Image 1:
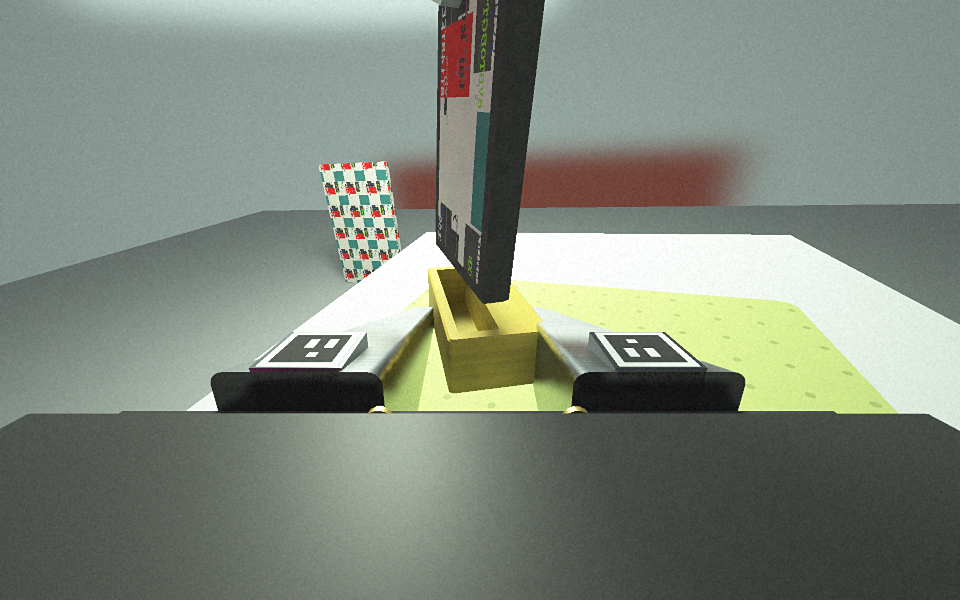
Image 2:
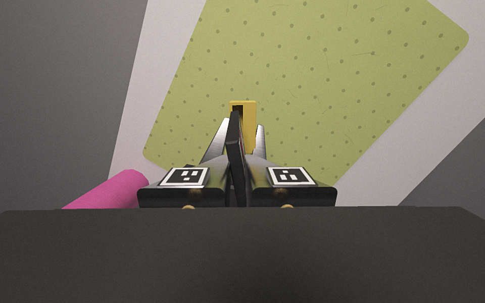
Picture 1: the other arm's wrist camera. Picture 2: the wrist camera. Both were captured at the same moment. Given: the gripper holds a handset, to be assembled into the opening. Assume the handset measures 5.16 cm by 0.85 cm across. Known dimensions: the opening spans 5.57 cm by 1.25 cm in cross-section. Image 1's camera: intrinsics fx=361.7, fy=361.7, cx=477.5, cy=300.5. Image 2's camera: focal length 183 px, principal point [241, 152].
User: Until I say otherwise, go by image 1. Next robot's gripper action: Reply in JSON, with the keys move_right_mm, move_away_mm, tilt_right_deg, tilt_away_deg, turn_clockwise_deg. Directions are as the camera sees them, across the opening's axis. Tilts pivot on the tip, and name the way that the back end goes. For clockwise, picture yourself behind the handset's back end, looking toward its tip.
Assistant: {"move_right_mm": -1.3, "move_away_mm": 2.3, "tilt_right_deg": -3, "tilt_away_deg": 3, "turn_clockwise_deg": 8}
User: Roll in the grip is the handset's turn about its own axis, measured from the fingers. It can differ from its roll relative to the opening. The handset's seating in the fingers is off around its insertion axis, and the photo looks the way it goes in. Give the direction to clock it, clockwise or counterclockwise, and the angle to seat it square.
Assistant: clockwise, 9°
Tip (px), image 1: [466, 270]
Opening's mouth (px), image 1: [462, 294]
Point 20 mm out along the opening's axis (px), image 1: [462, 240]
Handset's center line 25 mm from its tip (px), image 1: [470, 197]
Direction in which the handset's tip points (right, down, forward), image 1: [-0.07, 0.88, 0.46]
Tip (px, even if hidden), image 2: [238, 132]
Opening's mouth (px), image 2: [237, 128]
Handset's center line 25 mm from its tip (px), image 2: [238, 140]
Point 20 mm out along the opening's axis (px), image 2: [237, 132]
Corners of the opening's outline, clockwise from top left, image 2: [232, 105], [242, 105], [243, 150], [233, 150]
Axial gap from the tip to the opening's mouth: 10 mm
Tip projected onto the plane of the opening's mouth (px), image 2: [238, 130]
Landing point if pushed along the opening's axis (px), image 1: [465, 296]
